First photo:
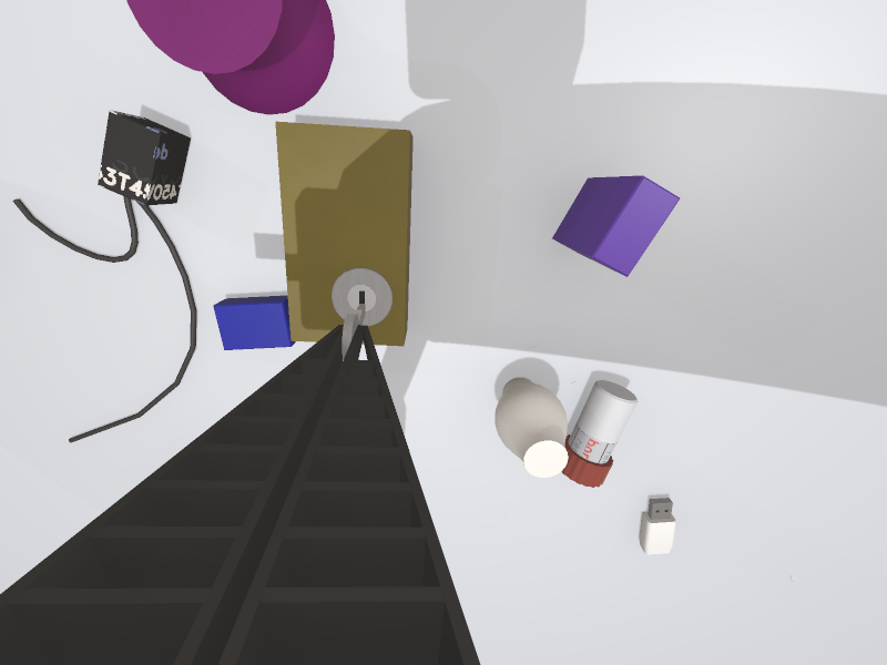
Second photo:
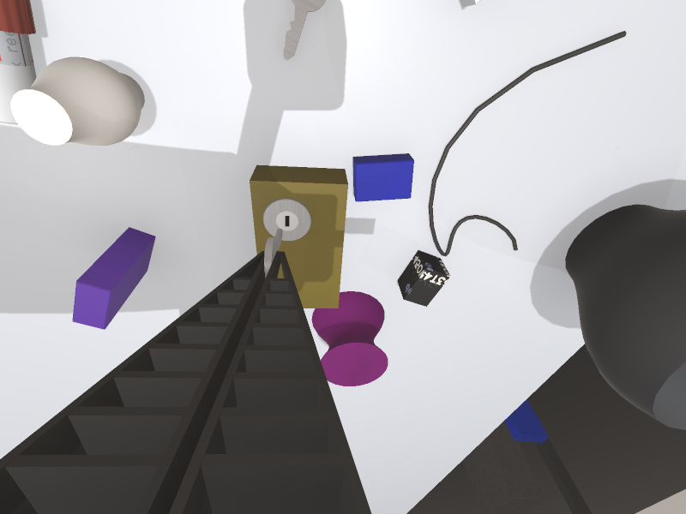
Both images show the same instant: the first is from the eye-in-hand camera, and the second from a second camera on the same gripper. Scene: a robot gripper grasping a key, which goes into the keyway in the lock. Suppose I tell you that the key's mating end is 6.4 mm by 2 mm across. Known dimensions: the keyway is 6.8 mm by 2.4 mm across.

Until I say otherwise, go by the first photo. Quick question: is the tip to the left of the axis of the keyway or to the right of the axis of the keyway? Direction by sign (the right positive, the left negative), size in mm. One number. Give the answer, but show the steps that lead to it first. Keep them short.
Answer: Tip at x=363, y=305, keyway at x=361, y=298
Gap along the axis ≈ 12.0 mm
Pushed straight in, it lands at x=367, y=298
Its miss has a component of 5.8 px to the right
Scale that way ≈ 2.29 px/mm
Offset = 5.8 / 2.29 = 2.5 mm
So: 2.5
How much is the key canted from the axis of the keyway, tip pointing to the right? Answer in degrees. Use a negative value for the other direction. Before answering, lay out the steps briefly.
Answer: Tip at x=363, y=305
20 mm back along its center line: x=355, y=327
If it were straight, that would be at x=353, y=321
The difference has a component of 1.4 px to the right
At about 2.74 px/mm, that's 1.4 / 2.74 = 0.5 mm
Its tail end leans asin(0.5 / 20) = 1° that way, so its tip points to the left
So: -1
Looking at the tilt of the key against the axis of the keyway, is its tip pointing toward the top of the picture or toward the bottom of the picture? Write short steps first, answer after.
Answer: Tip at x=363, y=305
20 mm back along its center line: x=355, y=327
If it were straight, that would be at x=353, y=321
The difference has a component of 6.7 px toward the bottom of the picture
At about 2.59 px/mm, that's 6.7 / 2.59 = 2.6 mm
Its tail end leans asin(2.6 / 20) = 7° that way, so its tip points toward the top of the picture
So: Up
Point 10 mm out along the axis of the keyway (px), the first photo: x=357, y=304
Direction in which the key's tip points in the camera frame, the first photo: [-0.04, -0.46, 0.89]
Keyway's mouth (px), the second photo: x=287, y=221
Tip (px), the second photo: x=280, y=232
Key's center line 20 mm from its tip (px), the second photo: x=275, y=248
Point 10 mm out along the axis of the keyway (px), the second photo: x=285, y=230
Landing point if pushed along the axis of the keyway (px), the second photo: x=282, y=221
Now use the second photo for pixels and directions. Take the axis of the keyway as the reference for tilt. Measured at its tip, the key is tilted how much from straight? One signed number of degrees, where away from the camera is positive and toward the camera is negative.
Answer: +7°
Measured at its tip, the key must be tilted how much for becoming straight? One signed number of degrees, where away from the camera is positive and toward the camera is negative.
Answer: -7°
